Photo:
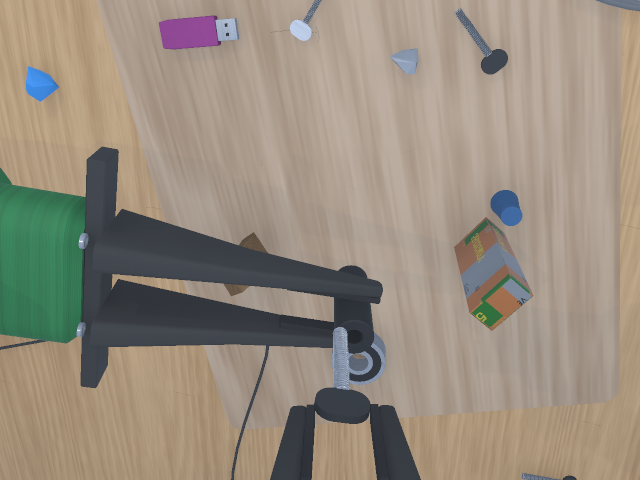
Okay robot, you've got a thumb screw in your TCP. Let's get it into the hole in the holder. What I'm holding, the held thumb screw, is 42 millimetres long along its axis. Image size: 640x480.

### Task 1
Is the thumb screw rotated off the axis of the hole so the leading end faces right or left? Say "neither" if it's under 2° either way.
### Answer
neither
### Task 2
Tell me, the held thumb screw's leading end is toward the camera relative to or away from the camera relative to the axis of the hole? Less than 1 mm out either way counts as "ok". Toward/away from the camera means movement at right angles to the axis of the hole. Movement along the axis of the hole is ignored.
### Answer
Toward
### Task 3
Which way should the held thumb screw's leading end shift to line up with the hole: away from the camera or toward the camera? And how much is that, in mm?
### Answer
2.3 mm away
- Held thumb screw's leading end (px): (340, 332)
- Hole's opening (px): (354, 337)
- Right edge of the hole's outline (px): (362, 337)
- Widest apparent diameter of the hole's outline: 17 px
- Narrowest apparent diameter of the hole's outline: 14 px
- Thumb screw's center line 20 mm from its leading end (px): (341, 369)
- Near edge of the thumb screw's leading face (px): (339, 326)
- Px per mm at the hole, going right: 2.9
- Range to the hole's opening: 19.7 cm
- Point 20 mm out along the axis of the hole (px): (356, 374)
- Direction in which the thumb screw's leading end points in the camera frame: [0.00, -0.43, 0.90]
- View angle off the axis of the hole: 34°
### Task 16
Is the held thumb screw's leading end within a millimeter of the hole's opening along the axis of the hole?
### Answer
Yes
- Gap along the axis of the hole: 0.2 mm
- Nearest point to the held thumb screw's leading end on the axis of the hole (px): (354, 338)
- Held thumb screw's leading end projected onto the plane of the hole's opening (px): (340, 332)
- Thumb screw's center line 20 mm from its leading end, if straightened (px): (340, 368)
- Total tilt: 1°
